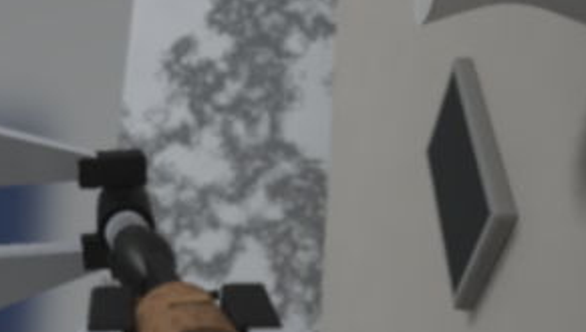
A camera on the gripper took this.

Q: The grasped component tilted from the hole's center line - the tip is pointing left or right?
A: Left
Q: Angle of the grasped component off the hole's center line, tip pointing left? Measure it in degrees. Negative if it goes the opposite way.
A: 8
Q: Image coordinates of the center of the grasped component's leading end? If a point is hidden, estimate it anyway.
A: (126, 231)
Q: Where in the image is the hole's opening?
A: (126, 230)
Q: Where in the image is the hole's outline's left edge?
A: (102, 233)
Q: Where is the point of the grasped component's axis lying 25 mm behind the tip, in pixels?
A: (145, 266)
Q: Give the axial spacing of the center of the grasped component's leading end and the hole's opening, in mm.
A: 2.4
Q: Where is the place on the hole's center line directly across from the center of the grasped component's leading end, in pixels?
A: (126, 233)
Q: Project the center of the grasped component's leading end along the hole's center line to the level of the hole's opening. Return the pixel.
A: (126, 228)
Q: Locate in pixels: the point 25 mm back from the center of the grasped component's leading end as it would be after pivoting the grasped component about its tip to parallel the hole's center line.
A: (130, 269)
